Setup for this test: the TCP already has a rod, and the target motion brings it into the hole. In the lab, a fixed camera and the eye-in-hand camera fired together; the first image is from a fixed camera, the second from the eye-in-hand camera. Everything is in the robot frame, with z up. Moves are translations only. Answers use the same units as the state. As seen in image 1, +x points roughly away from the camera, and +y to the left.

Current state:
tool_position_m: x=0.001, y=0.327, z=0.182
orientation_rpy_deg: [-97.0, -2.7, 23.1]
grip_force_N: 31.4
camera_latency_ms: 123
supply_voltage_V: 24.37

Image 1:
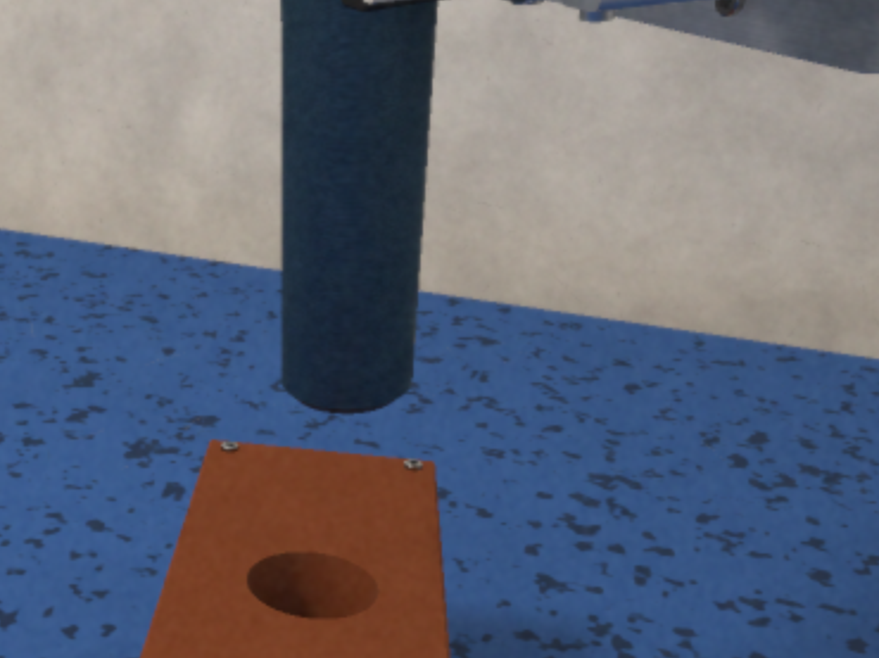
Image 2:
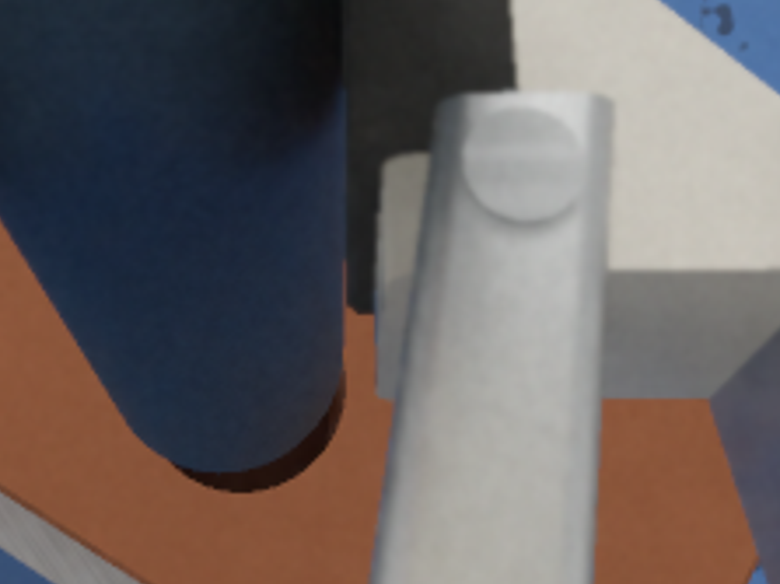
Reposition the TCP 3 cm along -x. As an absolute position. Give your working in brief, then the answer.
Now at x=0.001, y=0.327, z=0.182
Move by x=-0.030, y=0.000, z=0.000
x: 0.001 - 0.030 = -0.029
y: 0.327 + 0.000 = 0.327
z: 0.182 + 0.000 = 0.182
=> x=-0.029, y=0.327, z=0.182
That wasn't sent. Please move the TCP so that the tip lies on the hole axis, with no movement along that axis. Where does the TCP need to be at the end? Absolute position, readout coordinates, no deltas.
x=0.001, y=0.329, z=0.182
